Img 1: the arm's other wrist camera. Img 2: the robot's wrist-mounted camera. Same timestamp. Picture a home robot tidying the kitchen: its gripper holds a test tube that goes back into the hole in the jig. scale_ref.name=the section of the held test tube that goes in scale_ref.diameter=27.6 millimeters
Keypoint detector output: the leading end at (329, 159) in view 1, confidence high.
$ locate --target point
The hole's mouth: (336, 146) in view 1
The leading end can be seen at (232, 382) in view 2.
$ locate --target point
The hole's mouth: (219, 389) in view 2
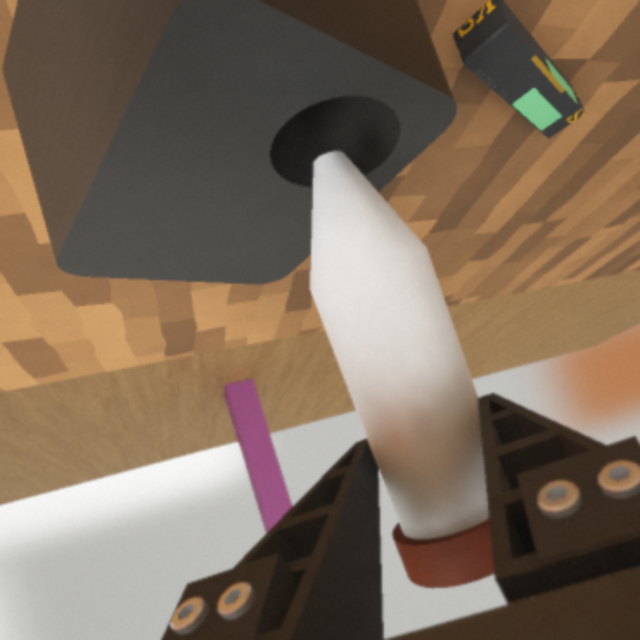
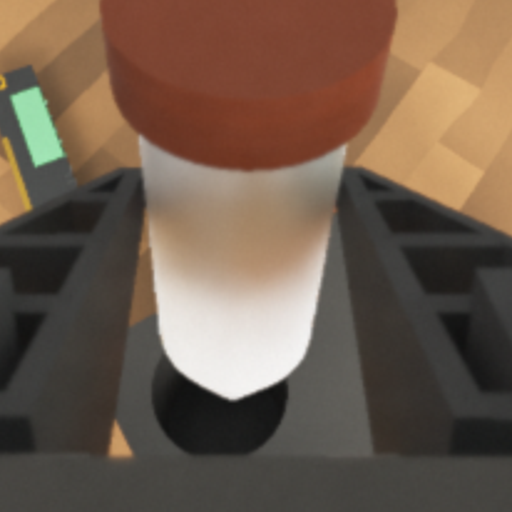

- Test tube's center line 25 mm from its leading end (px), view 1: (369, 270)
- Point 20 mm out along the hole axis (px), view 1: (366, 231)
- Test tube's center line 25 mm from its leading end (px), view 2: (235, 321)
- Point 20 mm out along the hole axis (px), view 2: (216, 366)
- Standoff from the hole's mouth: 1.0 mm
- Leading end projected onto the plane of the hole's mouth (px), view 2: (232, 383)
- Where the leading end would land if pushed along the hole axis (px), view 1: (327, 155)

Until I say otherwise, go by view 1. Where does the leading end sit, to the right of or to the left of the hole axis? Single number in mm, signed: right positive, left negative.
-2.5

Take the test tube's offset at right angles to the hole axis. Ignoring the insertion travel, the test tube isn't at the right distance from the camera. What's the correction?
Bring it closer to the camera.

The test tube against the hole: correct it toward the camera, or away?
toward the camera

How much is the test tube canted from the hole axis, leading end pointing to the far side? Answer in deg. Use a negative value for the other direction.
-14

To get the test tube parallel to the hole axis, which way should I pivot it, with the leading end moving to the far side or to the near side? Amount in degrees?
Far side, 14°

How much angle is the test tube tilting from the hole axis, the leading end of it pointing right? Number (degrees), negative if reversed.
-1

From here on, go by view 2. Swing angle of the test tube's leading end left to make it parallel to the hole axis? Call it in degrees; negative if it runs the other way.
-2

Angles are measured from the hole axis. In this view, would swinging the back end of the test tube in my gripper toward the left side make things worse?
No
